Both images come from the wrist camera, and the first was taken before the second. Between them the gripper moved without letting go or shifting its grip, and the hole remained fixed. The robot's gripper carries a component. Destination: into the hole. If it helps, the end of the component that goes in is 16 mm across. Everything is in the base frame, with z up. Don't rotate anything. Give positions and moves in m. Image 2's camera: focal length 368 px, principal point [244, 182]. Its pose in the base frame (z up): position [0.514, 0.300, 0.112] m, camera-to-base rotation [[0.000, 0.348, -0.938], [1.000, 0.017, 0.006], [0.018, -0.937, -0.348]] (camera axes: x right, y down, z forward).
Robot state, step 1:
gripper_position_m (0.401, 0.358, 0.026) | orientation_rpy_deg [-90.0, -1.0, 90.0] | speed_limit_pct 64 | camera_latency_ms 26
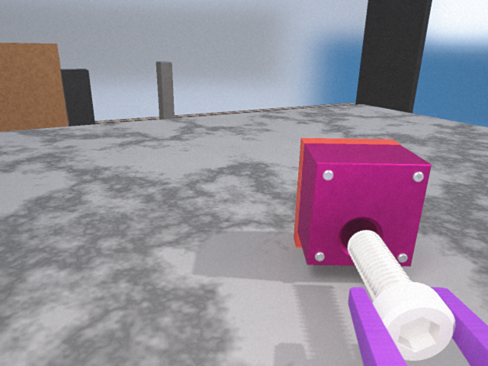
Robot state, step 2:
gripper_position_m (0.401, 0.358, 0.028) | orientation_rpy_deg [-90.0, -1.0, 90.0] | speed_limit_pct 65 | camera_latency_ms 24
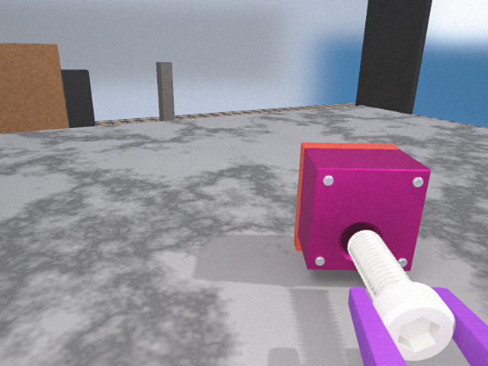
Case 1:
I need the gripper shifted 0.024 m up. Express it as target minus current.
(0.000, 0.000, 0.024)
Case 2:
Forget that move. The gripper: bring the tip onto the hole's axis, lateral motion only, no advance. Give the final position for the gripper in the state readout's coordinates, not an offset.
(0.401, 0.358, 0.027)
